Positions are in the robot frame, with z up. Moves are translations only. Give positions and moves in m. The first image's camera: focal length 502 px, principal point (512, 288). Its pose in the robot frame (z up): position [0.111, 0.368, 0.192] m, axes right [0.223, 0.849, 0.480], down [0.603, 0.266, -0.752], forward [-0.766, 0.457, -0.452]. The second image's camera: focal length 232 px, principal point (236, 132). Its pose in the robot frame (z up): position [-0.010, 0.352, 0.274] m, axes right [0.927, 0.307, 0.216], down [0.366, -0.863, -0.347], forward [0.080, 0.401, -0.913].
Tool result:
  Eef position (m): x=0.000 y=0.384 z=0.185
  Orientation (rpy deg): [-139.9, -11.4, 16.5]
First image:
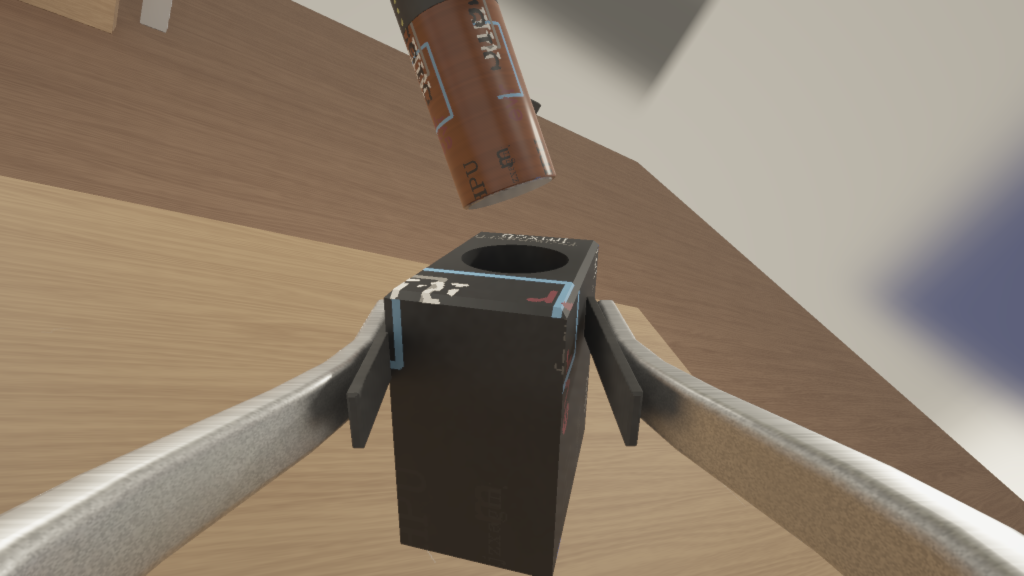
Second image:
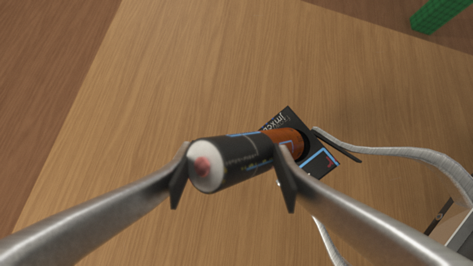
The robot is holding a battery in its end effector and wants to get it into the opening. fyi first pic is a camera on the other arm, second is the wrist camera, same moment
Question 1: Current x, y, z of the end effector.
x=0.000 y=0.384 z=0.185

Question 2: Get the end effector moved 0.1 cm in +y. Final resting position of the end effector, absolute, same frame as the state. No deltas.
x=0.000 y=0.385 z=0.185

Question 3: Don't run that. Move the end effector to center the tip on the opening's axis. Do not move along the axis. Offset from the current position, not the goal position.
x=0.002 y=0.000 z=0.001
